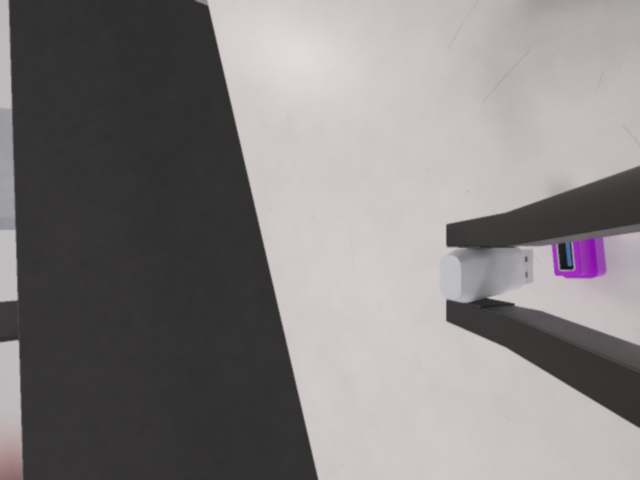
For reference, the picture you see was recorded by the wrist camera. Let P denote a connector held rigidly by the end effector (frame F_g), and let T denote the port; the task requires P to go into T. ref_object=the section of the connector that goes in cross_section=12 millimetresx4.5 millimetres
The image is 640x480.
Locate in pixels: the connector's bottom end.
(526, 265)
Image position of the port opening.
(565, 254)
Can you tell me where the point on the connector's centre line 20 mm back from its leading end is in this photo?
(499, 269)
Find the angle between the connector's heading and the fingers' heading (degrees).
70
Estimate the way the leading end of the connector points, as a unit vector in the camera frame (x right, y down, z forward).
[0.77, -0.03, 0.64]
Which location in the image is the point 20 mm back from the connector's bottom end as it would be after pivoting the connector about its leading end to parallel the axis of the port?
(499, 268)
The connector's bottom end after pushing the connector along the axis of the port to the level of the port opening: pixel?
(561, 261)
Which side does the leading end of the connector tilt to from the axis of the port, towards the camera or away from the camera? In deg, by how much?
0 degrees
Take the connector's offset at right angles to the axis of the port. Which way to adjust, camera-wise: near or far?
Near.
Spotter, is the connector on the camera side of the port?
No
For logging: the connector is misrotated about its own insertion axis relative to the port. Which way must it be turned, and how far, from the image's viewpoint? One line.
counterclockwise 5 degrees
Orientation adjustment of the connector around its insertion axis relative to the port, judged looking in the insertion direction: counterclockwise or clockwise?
counterclockwise
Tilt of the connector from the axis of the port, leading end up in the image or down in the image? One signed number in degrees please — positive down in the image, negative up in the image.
-1
